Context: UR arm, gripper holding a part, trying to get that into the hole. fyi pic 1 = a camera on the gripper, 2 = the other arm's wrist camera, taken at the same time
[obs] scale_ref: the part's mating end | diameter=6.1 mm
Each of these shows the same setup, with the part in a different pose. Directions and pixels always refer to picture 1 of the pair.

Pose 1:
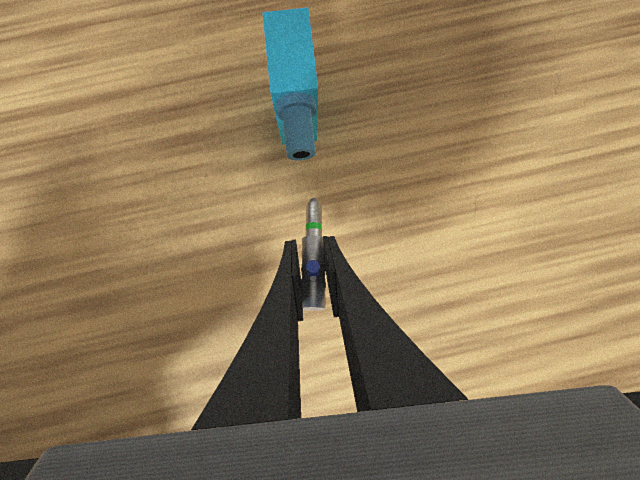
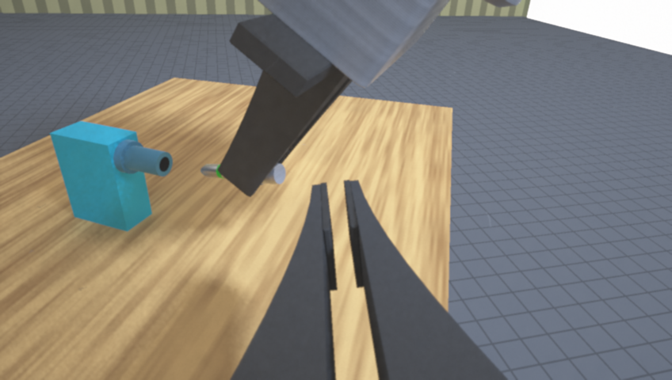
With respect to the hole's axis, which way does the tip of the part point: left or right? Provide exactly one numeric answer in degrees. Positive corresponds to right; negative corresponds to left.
6
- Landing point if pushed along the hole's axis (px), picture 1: [308, 154]

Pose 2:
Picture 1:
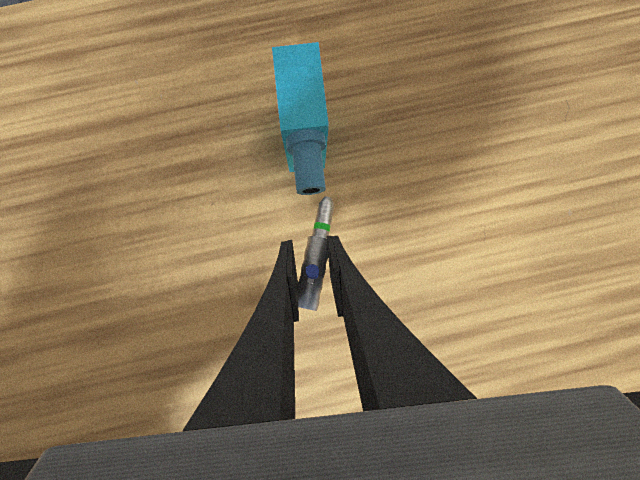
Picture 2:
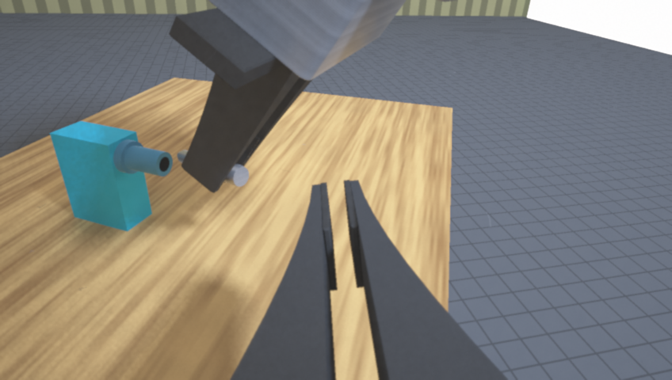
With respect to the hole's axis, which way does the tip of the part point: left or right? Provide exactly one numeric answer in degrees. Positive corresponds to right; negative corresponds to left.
18
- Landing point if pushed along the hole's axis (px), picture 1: [326, 187]

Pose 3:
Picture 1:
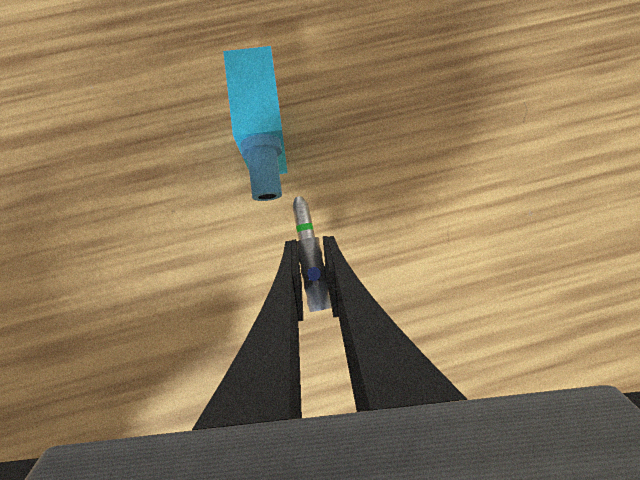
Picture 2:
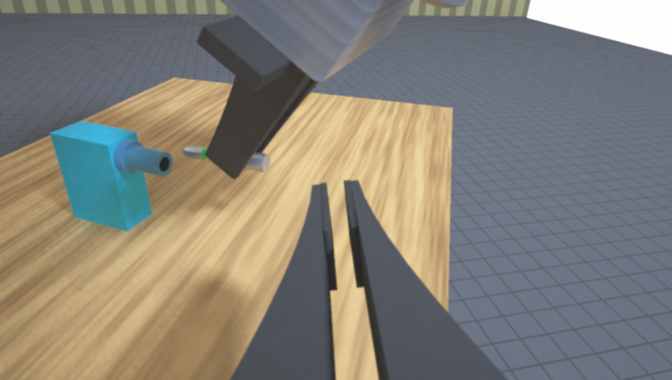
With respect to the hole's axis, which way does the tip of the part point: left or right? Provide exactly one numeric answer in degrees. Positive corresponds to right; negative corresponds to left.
-3
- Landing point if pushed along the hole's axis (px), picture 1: [297, 190]

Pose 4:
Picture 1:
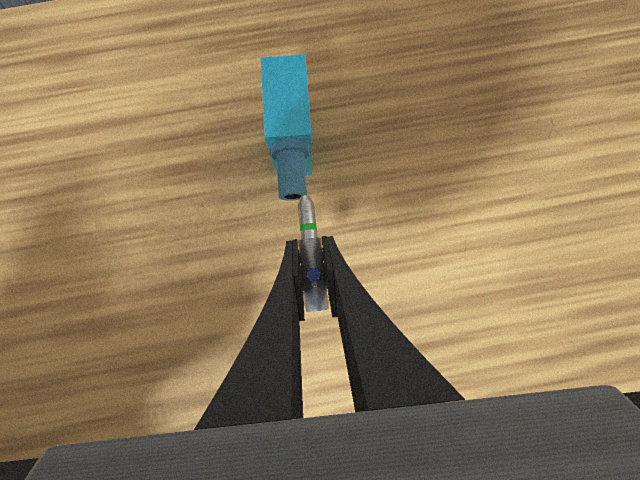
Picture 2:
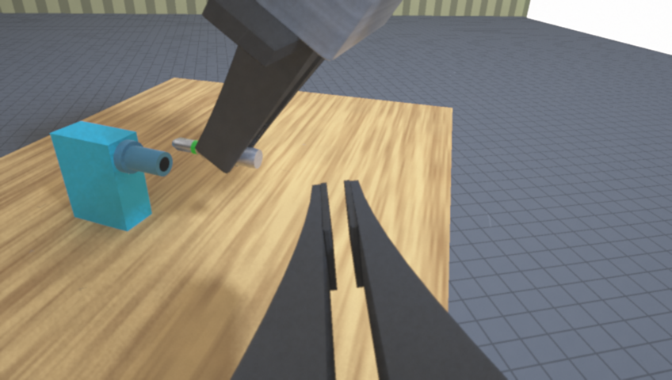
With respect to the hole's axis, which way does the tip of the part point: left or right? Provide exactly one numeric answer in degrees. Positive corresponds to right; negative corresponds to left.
-2
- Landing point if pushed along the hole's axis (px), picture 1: [304, 188]

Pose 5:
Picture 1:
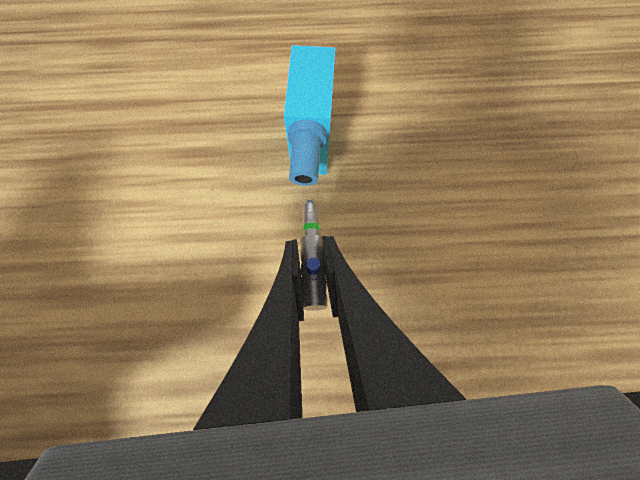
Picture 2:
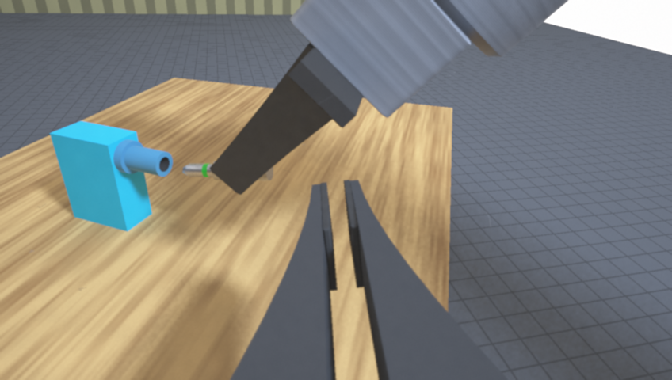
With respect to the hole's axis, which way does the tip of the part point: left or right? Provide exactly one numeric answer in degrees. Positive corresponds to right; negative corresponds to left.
-6
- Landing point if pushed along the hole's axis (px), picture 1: [311, 182]
